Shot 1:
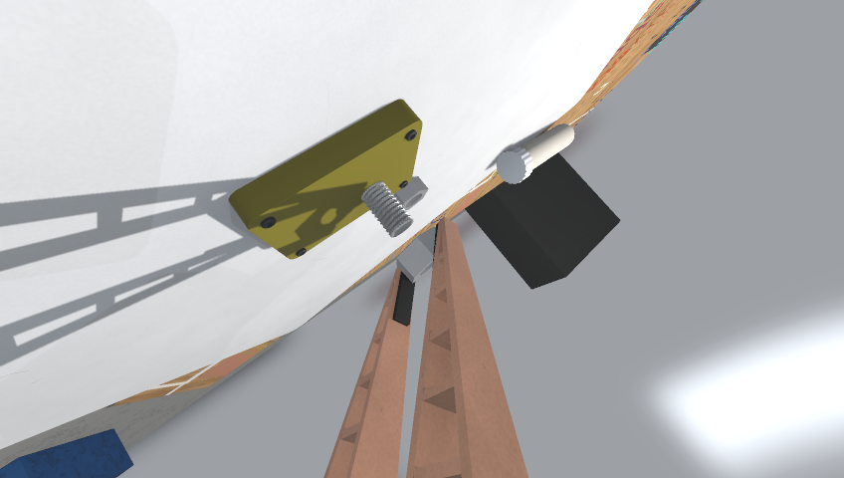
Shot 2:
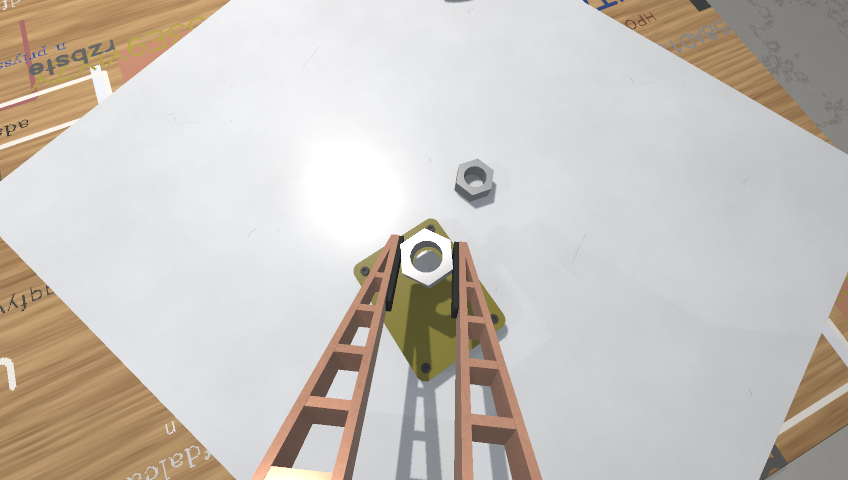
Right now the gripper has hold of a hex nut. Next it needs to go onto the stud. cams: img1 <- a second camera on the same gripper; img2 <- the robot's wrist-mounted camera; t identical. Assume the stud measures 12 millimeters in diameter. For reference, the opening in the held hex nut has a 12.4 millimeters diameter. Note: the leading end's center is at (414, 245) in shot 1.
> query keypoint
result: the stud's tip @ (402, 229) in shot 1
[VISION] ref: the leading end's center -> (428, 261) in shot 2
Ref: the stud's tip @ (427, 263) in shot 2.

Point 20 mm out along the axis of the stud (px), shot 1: (433, 268)
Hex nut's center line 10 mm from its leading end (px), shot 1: (431, 264)
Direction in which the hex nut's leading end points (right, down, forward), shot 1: [-0.67, -0.72, 0.19]
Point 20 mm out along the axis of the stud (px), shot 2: (429, 253)
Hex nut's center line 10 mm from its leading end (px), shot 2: (426, 256)
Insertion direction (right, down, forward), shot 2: [-0.02, 0.26, 0.97]
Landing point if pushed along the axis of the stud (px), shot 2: (427, 264)
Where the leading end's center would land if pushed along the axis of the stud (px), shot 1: (401, 229)

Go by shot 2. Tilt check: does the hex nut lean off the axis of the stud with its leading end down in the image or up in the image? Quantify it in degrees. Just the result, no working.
Down, 1°

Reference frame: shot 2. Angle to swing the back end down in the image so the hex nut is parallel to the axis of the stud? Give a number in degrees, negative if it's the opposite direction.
1

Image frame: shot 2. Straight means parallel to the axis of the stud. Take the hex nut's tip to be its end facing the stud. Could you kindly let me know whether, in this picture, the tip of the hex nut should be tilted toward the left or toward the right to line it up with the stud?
The tip should be tilted toward the left.

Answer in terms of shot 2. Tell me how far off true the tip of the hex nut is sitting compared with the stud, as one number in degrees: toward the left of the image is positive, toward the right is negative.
-5°

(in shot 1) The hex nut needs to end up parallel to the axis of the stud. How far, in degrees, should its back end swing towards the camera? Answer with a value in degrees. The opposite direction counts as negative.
-3

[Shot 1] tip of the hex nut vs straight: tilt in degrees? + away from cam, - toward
+3°
